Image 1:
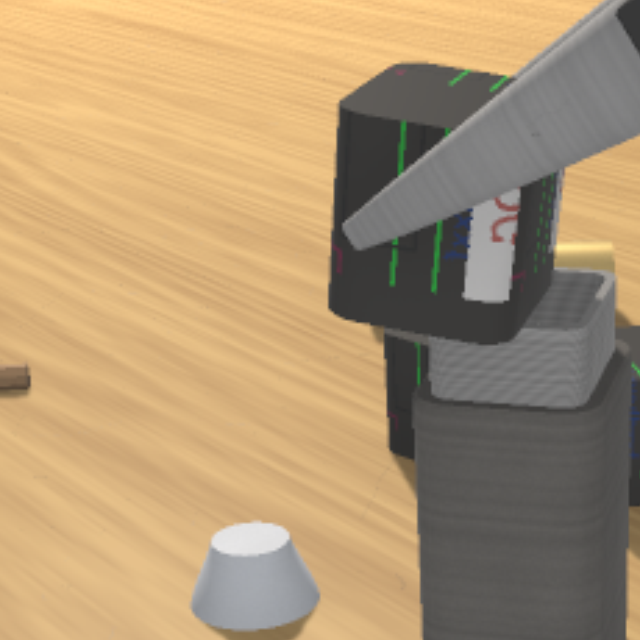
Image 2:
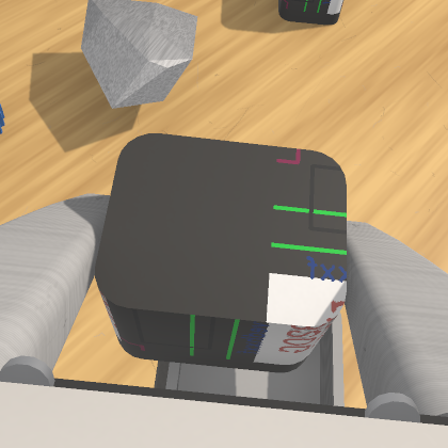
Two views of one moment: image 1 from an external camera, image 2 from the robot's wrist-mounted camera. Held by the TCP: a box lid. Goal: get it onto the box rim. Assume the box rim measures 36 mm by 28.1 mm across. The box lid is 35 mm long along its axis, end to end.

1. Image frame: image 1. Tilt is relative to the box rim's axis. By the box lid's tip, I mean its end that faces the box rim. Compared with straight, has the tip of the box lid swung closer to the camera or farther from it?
farther
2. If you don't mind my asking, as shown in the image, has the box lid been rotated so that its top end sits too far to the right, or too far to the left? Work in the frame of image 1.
Its top end sits 6° too far to the right.
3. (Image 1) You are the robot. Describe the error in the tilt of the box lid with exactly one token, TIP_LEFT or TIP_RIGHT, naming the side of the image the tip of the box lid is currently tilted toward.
TIP_LEFT
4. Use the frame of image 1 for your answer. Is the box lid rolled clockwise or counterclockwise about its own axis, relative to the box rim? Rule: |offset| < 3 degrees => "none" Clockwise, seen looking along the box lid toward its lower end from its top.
none
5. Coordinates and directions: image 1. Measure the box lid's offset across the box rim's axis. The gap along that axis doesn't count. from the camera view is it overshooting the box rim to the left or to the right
to the left
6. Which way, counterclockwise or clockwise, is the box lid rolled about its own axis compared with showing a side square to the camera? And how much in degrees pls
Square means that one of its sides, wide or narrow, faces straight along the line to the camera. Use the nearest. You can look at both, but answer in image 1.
Clockwise, 14 degrees
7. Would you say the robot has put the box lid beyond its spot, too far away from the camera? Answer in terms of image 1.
No
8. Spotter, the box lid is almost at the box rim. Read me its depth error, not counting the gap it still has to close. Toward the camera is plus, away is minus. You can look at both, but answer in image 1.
+6 mm
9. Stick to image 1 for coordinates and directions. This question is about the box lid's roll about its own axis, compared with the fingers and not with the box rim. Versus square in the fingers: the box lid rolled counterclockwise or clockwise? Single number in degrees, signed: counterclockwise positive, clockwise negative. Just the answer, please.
0
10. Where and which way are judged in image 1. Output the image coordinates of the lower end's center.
[444, 294]
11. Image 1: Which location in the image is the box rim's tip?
[525, 295]
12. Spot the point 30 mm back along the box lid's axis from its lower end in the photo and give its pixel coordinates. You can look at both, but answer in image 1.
[458, 124]
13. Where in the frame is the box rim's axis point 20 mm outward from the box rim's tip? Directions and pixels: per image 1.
[524, 184]
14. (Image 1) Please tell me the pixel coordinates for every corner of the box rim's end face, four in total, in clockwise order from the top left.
[474, 262], [619, 270], [583, 331], [422, 321]
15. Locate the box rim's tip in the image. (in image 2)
[258, 354]
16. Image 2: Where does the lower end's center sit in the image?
[218, 290]
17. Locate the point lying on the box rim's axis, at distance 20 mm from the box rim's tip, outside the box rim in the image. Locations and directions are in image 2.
[271, 315]
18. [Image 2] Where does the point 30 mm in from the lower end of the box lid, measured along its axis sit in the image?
[225, 233]
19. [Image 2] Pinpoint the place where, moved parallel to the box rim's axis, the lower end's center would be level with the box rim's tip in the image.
[217, 294]
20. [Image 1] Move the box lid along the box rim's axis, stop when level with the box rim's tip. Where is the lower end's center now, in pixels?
[444, 306]
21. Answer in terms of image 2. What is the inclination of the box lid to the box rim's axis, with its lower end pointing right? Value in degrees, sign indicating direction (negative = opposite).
0
